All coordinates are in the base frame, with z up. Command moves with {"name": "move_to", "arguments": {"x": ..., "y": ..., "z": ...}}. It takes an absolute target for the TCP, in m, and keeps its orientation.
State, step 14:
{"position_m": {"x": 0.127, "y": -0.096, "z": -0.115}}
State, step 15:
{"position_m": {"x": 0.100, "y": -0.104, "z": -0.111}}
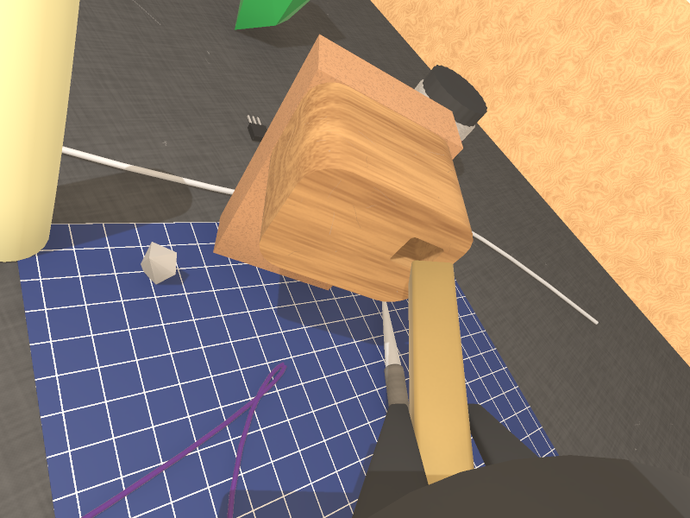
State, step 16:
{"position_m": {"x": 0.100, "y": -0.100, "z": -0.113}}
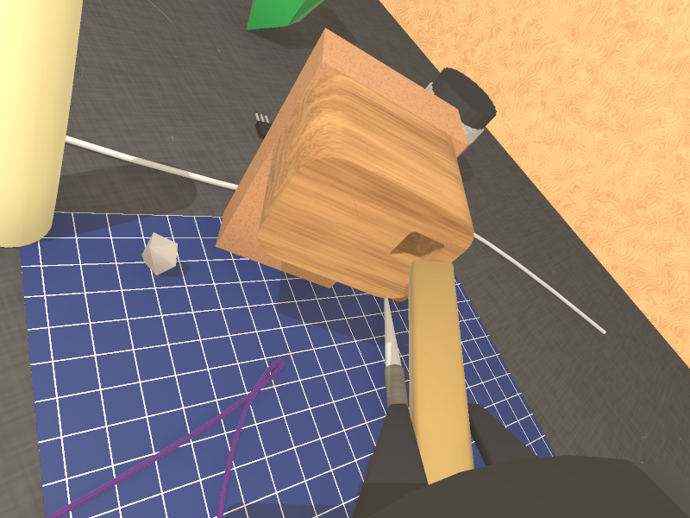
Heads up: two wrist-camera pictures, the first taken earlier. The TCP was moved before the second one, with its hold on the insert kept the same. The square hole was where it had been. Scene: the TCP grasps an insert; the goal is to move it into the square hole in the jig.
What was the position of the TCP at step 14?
{"x": 0.127, "y": -0.096, "z": -0.115}
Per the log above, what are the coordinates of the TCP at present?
{"x": 0.100, "y": -0.100, "z": -0.113}
